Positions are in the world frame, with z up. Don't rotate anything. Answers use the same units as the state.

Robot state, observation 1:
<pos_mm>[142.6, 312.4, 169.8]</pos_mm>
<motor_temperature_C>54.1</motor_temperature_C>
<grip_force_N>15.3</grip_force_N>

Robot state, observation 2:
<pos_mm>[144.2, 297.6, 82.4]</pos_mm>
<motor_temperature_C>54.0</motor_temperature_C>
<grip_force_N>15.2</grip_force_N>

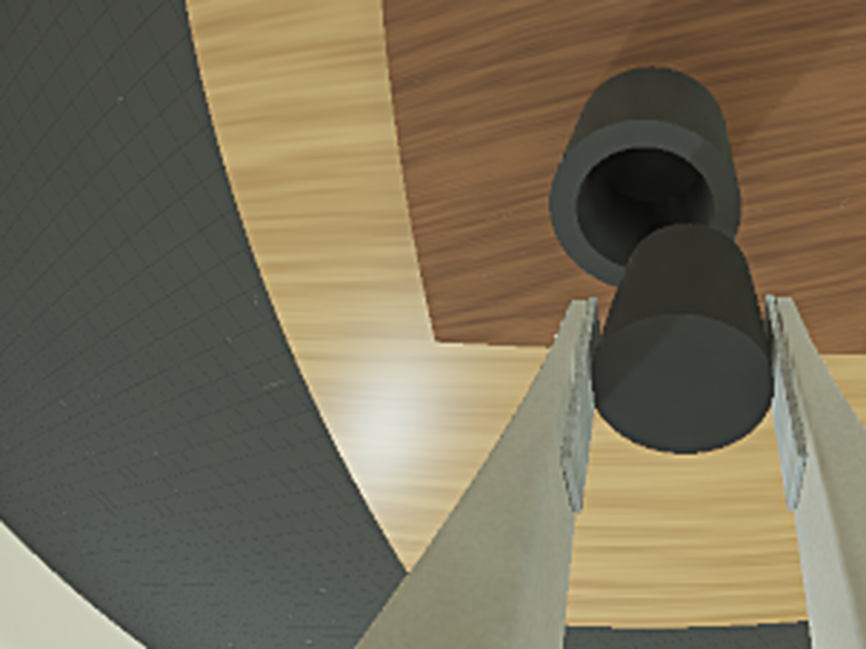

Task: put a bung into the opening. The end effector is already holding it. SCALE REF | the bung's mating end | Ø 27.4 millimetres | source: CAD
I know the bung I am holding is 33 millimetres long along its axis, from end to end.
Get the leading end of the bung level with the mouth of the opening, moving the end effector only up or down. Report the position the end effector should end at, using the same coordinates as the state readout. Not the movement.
[144.2, 297.6, 72.4]
